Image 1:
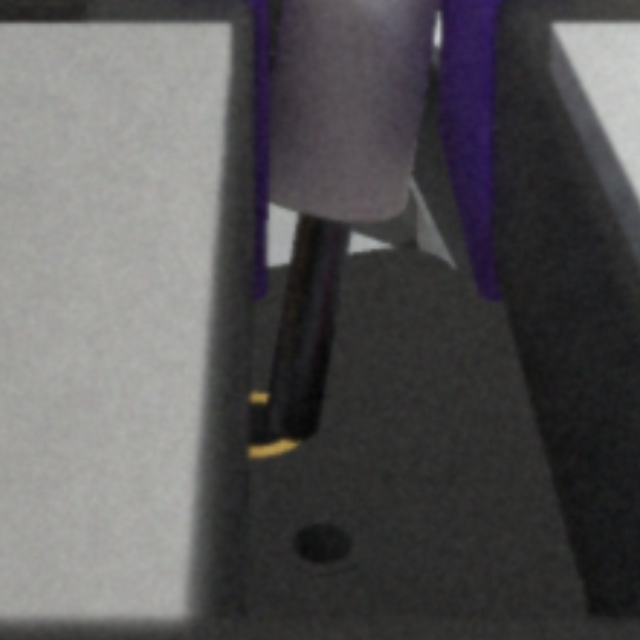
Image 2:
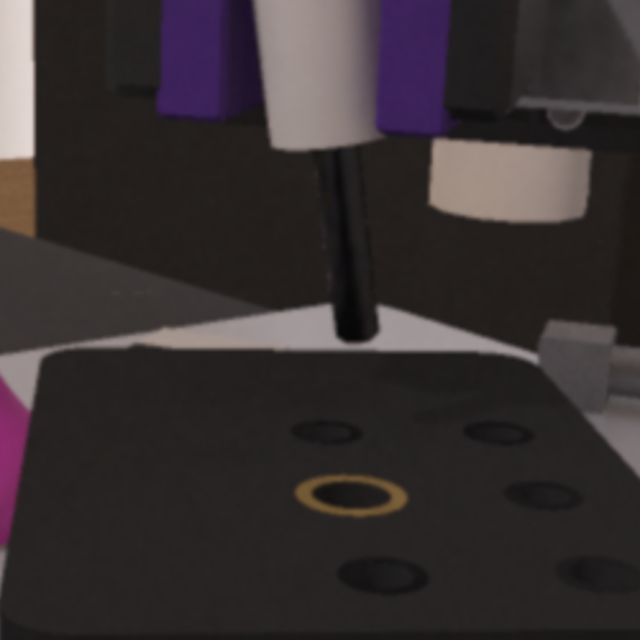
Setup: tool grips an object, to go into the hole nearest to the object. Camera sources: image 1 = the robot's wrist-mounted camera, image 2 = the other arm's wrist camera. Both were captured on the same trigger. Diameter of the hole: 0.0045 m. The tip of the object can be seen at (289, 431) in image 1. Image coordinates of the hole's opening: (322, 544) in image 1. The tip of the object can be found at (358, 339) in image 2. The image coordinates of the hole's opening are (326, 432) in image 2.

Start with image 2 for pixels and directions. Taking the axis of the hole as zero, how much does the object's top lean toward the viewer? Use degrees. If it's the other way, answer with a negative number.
1
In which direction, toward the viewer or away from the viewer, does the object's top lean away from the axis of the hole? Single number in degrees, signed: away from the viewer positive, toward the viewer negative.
-1
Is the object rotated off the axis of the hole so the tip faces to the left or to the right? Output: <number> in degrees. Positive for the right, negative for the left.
10
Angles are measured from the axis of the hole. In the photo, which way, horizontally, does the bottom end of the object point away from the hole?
Right
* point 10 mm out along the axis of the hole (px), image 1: (323, 415)
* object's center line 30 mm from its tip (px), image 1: (358, 24)
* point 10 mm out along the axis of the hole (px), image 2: (332, 325)
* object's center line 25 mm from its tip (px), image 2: (324, 52)
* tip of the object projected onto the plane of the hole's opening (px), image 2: (353, 434)
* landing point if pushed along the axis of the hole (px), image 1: (289, 546)
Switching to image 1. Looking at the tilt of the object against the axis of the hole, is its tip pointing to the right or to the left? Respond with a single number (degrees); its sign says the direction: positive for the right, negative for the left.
-9
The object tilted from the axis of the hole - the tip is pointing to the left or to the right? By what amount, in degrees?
left, 9°
